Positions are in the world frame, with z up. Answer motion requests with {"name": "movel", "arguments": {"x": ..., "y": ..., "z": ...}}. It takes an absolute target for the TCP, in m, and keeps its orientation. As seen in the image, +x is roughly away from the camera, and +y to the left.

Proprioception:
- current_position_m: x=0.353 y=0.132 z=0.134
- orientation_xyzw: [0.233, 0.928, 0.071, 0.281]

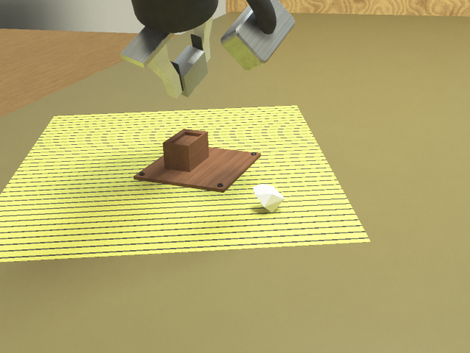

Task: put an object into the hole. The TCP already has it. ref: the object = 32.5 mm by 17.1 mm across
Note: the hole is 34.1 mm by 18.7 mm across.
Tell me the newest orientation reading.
[0.233, 0.928, 0.071, 0.281]

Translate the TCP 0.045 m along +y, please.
{"name": "movel", "arguments": {"x": 0.353, "y": 0.177, "z": 0.134}}
